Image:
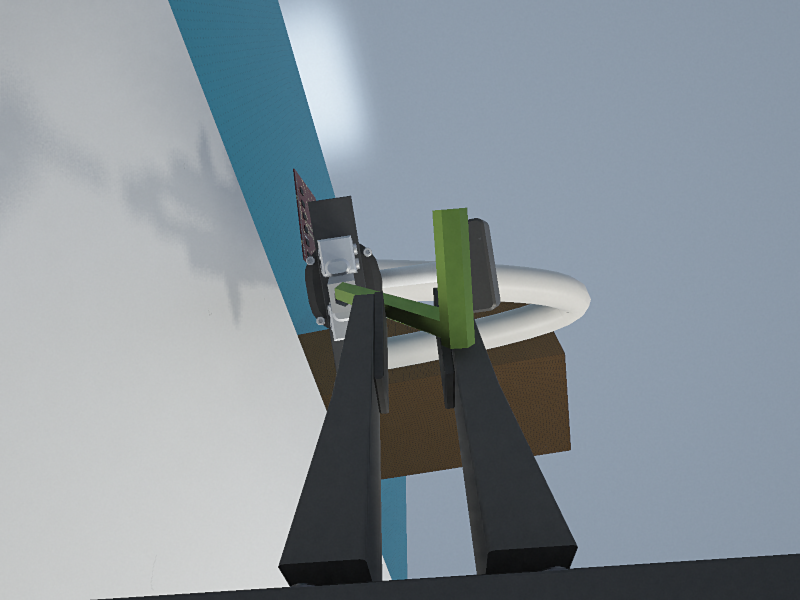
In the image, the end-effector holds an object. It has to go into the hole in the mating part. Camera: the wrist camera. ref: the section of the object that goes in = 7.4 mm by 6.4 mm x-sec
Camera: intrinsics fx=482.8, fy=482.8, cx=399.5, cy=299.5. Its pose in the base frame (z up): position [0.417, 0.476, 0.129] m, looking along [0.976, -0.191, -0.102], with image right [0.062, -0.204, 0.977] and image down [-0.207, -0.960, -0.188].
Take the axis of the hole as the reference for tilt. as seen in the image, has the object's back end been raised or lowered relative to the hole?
it's been raised.

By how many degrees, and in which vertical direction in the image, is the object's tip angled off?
2° down

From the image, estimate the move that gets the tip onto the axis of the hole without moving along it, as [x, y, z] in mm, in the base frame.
[-0.1, -3.8, -0.7]

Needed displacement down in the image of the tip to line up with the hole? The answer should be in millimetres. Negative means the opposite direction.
3.8

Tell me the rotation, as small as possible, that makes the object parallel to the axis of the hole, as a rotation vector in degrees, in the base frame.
[0, -20, -2]
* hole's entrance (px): [343, 297]
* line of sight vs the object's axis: 21°

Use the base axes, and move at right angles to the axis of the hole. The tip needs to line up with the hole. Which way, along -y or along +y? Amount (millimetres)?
-y, 3.8 mm
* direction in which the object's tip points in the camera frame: [-0.44, -0.12, 0.89]
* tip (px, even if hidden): [343, 292]

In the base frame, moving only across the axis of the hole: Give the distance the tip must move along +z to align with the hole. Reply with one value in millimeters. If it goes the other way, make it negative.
-0.7

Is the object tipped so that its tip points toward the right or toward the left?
Its tip points toward the left.

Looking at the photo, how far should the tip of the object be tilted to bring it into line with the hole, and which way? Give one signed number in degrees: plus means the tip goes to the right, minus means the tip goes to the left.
20°

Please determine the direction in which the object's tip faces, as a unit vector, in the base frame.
[0.86, 0.04, -0.50]
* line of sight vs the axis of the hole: 9°
